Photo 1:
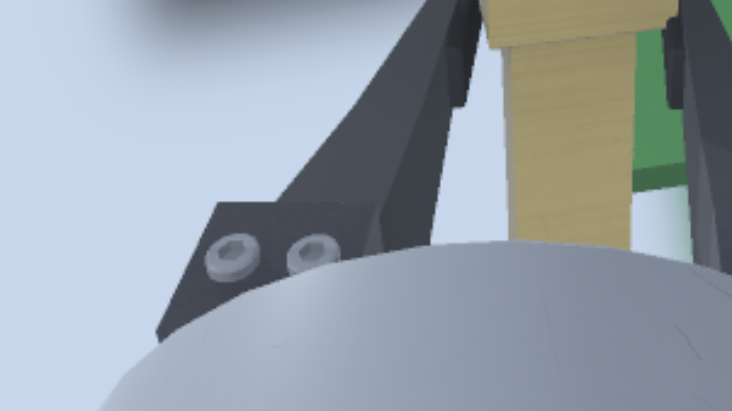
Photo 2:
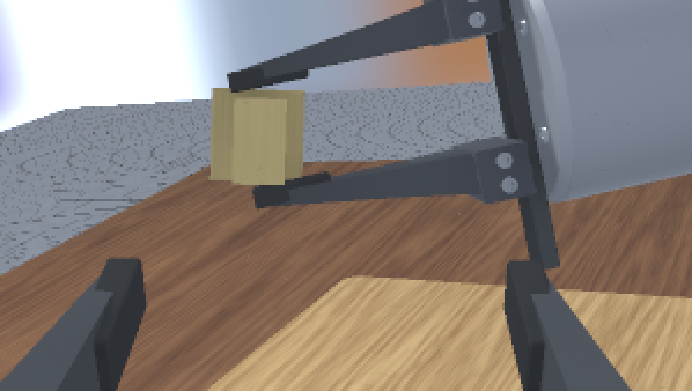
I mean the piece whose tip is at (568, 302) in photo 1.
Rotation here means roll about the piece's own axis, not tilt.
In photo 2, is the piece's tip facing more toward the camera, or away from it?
toward
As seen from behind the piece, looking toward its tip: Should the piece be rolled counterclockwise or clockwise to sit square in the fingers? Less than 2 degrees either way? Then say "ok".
clockwise
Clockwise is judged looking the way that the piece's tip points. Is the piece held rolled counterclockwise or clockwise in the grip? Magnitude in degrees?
14 degrees counterclockwise
